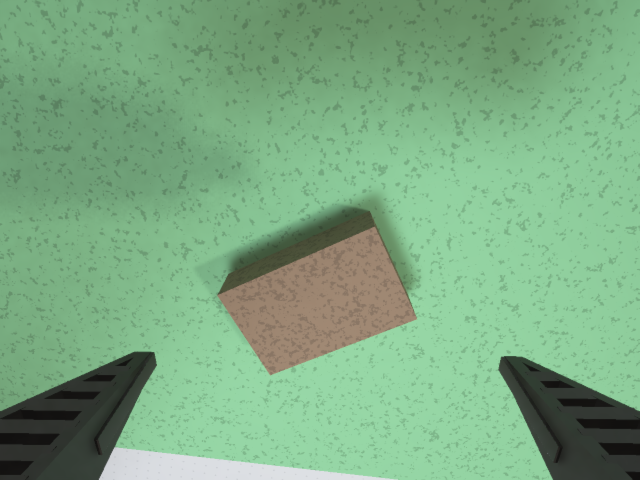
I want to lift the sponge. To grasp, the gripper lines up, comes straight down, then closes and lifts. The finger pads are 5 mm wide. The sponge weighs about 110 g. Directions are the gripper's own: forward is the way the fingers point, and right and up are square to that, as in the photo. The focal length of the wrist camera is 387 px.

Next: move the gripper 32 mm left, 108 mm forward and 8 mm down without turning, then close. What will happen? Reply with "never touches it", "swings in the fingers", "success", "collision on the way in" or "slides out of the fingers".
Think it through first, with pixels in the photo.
Open fingertips: [182, 239] and [354, 240]
Their height above the table: 10 mm
Way in: a finger hits the sponge at [358, 248].
Answer: collision on the way in

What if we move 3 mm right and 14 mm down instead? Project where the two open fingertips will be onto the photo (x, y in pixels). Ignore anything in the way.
[172, 396] and [500, 401]

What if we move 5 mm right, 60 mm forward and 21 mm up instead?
[223, 217] and [459, 219]

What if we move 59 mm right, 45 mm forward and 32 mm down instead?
[355, 351] and [586, 354]

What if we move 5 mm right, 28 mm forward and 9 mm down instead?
[206, 327] and [474, 330]

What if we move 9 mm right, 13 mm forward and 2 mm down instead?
[202, 335] and [510, 338]
